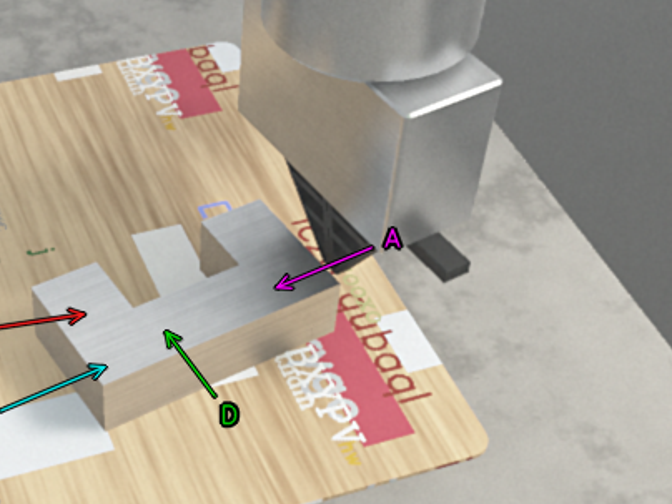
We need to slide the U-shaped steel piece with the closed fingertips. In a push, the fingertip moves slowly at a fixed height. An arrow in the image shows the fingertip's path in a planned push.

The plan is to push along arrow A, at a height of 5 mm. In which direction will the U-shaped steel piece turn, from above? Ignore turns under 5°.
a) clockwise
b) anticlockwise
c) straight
c
